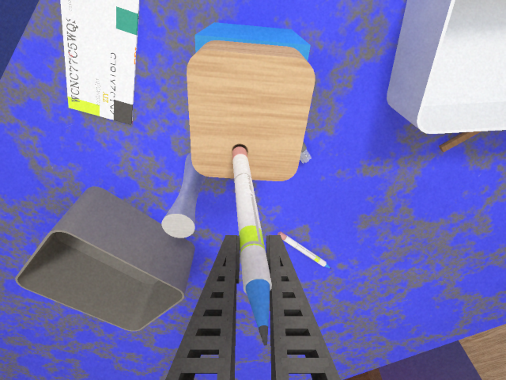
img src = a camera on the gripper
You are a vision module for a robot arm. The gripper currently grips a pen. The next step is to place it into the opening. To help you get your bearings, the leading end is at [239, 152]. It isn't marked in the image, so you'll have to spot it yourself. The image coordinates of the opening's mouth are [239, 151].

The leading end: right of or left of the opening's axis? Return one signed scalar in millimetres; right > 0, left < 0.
-0.2
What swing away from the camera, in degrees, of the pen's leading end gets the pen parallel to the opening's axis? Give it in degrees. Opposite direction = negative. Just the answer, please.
-3.6
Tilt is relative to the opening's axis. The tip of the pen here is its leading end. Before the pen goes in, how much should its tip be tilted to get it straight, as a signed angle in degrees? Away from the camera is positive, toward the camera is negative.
-3.6°
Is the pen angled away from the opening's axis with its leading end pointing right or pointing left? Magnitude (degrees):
left, 5.3°
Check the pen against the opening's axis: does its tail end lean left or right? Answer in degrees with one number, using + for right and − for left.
5.3
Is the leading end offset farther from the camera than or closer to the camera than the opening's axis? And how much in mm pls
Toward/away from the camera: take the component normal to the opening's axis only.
0.0 mm
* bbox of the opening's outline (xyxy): [232, 144, 247, 158]
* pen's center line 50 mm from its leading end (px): [245, 199]
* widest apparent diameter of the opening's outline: 15 px
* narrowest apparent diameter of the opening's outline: 13 px
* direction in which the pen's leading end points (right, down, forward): [-0.10, -0.53, 0.84]
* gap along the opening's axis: 1.6 mm
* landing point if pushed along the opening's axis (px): [239, 151]
